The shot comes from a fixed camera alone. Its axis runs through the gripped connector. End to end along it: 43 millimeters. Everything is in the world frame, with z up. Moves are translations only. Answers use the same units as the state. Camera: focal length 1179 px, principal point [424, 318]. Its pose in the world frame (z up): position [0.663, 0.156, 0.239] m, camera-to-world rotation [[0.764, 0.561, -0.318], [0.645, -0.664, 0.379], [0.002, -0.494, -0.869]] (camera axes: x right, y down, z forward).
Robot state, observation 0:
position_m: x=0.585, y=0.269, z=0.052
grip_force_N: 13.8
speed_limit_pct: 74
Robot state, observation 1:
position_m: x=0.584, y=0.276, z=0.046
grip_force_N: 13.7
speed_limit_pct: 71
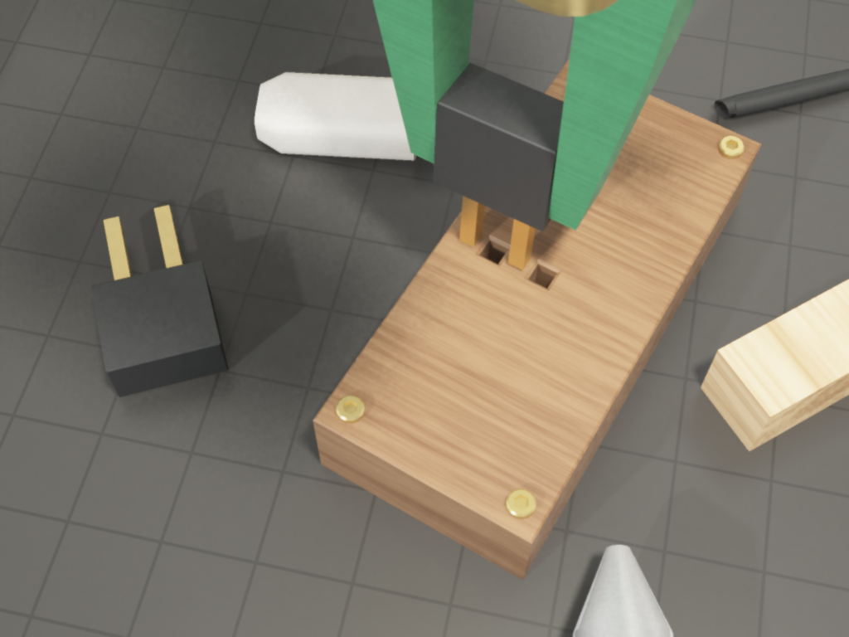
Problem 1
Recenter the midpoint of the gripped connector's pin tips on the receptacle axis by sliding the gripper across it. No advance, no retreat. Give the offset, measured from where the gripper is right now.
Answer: x=0.006, y=0.001, z=0.000

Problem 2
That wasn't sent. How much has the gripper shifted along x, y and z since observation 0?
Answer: x=-0.001, y=0.007, z=-0.006
